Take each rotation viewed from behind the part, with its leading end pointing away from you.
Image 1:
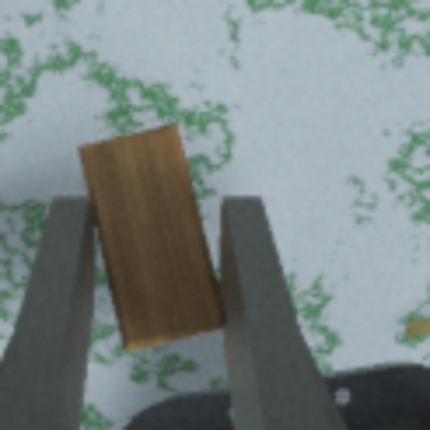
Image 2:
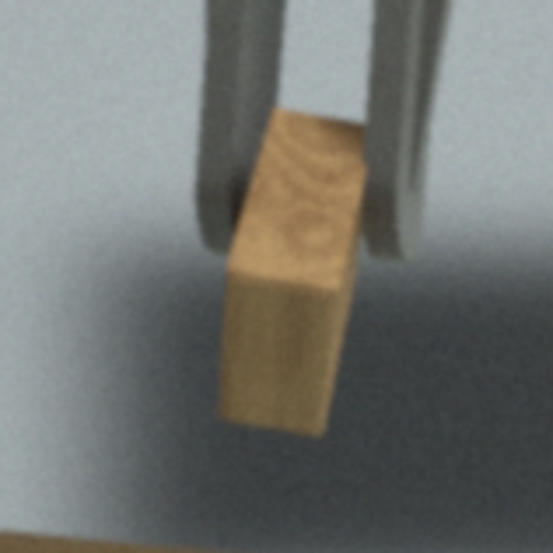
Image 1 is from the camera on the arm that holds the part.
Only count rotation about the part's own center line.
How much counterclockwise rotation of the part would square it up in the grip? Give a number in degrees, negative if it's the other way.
-13
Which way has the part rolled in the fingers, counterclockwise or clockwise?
Counterclockwise
